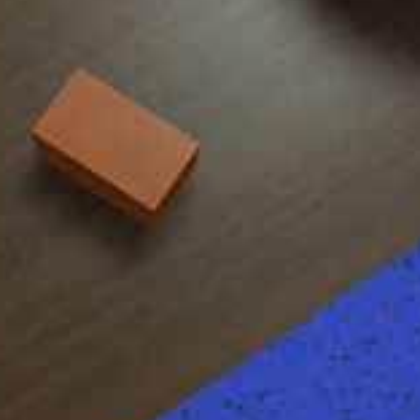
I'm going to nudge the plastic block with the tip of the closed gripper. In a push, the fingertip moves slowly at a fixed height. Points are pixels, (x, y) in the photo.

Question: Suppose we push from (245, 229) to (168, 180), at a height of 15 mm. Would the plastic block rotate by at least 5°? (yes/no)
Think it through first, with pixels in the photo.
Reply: In the photo, it goes mostly left.
The center of mass is at (115, 149).
The push's line passes through the center of mass.
Pushing left, through the center of mass, slides it with almost no turn.
Answer: no
